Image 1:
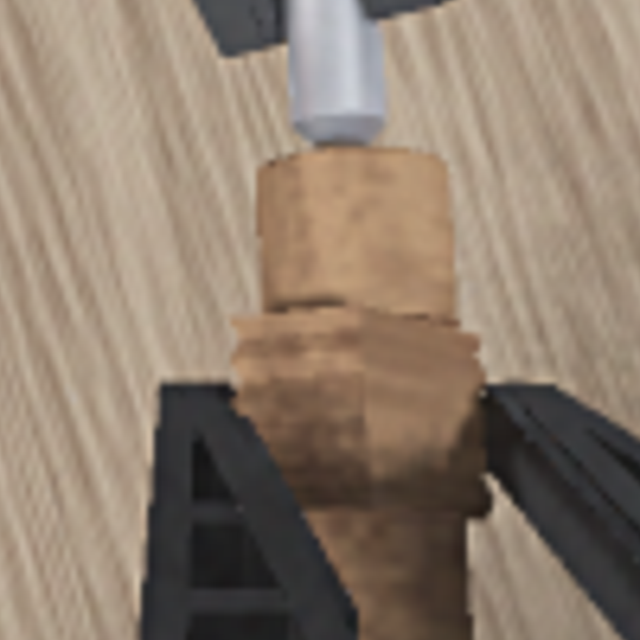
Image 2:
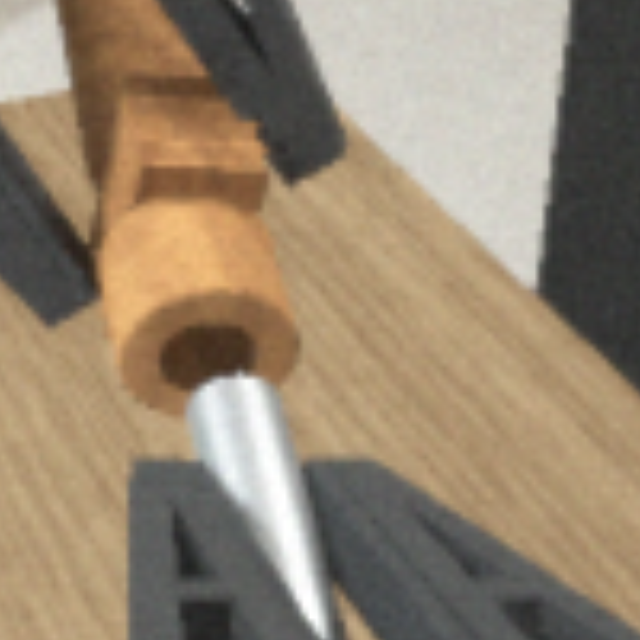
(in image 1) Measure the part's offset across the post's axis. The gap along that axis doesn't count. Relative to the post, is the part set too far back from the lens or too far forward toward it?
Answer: Too far forward toward the lens, 2 mm.

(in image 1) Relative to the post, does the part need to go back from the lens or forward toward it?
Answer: Back from the lens, 2 mm.

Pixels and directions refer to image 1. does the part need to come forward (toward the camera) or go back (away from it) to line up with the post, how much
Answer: back, 2 mm
